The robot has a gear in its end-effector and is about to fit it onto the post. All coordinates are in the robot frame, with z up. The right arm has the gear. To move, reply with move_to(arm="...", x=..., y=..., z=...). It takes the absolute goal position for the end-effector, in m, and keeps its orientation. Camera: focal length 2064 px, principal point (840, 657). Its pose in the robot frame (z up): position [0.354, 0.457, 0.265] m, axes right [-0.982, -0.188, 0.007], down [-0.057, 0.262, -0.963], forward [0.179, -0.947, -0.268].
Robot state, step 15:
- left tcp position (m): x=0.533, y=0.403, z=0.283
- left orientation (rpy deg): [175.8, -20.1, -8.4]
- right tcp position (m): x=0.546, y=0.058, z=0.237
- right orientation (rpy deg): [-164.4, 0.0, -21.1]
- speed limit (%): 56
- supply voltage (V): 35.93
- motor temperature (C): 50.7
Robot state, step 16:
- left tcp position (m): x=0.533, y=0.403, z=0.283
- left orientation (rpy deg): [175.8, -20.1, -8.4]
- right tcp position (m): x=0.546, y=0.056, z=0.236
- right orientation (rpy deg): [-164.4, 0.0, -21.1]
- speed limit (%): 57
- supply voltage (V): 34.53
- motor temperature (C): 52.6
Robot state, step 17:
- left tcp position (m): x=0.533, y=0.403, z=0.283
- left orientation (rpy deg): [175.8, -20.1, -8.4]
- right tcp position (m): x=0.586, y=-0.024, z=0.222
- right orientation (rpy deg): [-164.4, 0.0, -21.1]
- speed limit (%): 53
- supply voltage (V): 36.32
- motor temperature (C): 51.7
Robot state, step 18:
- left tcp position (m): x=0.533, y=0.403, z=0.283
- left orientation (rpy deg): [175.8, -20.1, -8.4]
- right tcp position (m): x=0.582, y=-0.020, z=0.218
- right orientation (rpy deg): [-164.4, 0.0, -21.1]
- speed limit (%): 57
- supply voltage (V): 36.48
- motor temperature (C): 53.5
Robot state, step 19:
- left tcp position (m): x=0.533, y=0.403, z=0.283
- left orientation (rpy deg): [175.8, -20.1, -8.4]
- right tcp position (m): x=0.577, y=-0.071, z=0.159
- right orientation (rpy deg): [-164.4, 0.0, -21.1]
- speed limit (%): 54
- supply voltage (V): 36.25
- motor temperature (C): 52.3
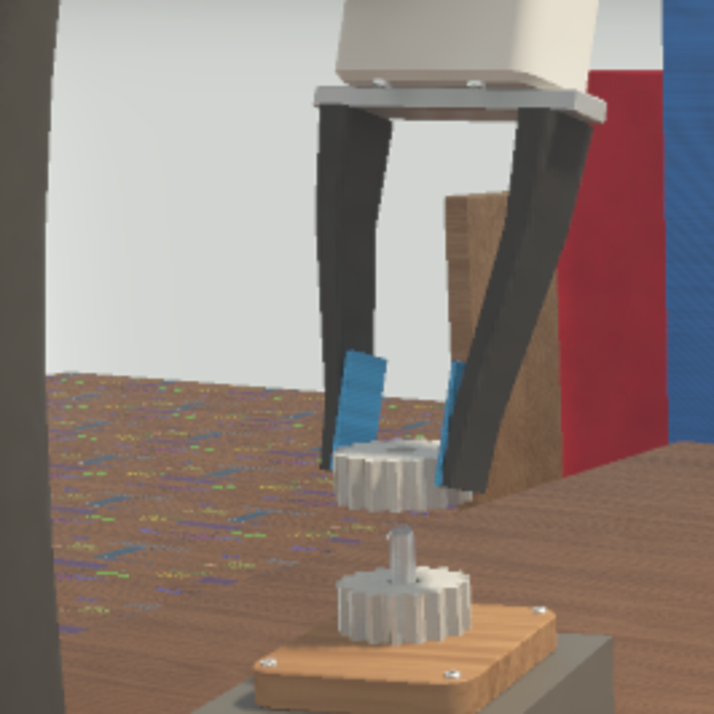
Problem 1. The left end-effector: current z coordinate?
0.283

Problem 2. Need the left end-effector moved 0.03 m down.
move_to(arm="left", x=0.533, y=0.403, z=0.253)
